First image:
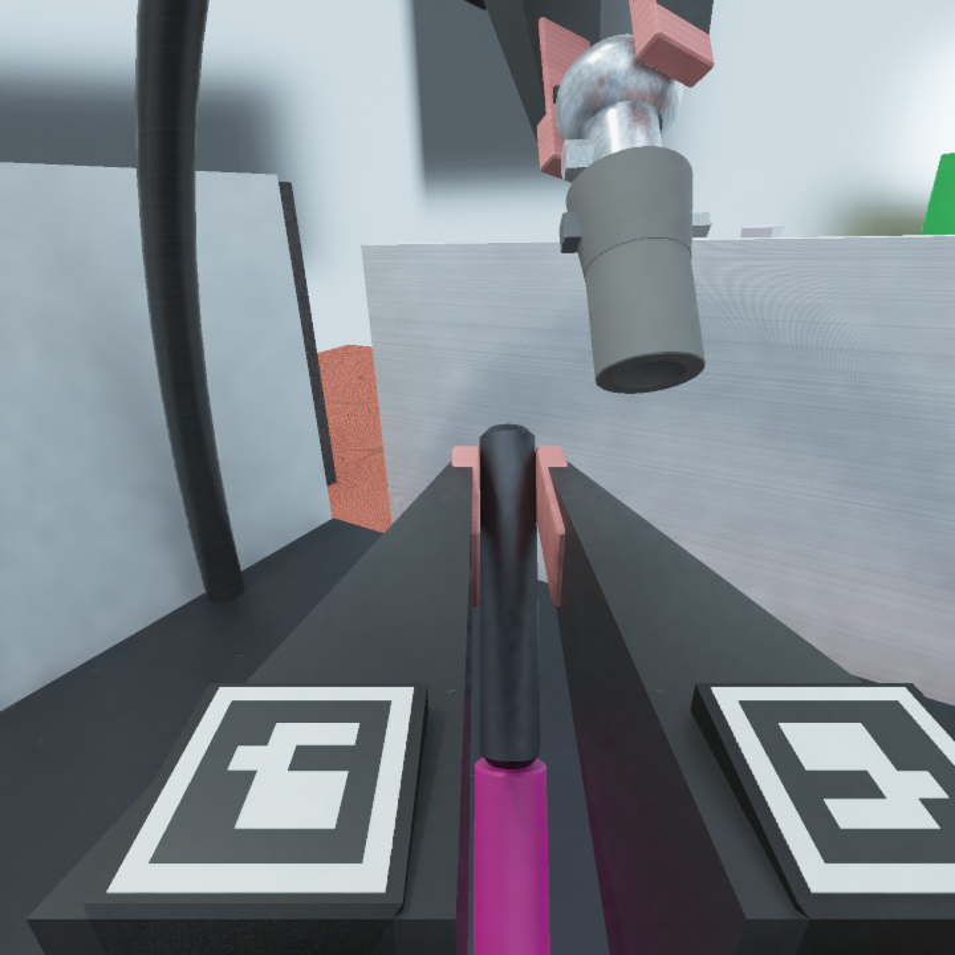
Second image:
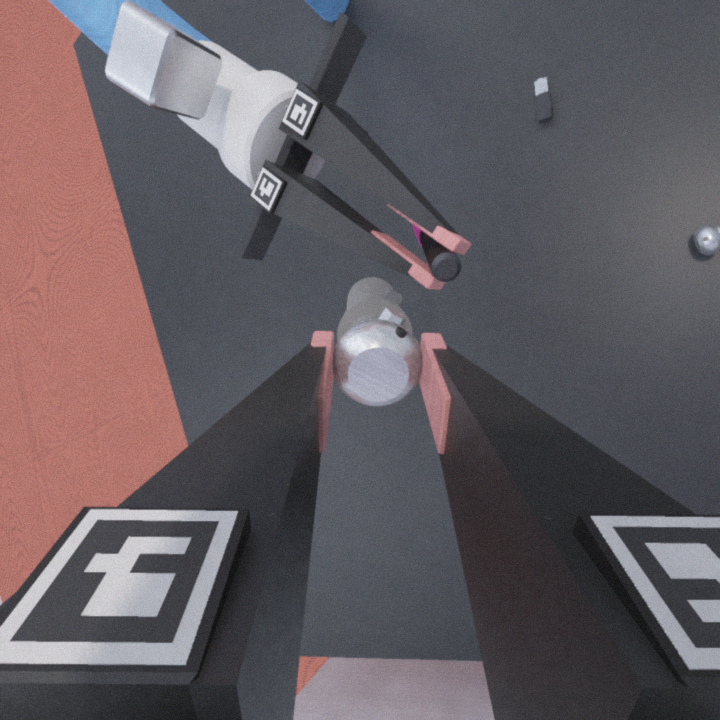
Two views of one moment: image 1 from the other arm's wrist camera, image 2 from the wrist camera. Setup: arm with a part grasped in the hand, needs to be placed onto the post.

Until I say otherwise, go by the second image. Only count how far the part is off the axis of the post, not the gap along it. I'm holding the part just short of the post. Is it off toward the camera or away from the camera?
It's off away from the camera.
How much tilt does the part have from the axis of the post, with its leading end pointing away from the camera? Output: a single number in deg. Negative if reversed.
+1
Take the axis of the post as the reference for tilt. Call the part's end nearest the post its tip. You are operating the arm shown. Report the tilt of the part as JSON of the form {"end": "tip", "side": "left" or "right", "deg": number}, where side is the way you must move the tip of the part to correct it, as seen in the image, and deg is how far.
{"end": "tip", "side": "right", "deg": 3}
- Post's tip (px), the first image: x=507, y=429
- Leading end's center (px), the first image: x=649, y=375
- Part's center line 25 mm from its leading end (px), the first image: x=635, y=259
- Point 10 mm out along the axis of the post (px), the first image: x=506, y=387
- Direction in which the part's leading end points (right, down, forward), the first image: [0.05, 0.98, -0.20]
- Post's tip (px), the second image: x=446, y=268
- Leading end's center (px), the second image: x=371, y=301
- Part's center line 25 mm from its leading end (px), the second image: x=373, y=320
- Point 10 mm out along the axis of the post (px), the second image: x=450, y=275
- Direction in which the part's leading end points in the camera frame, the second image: [0.00, -0.42, 0.91]
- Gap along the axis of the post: 5 mm
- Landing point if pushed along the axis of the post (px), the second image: x=371, y=297
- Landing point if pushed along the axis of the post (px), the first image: x=650, y=400
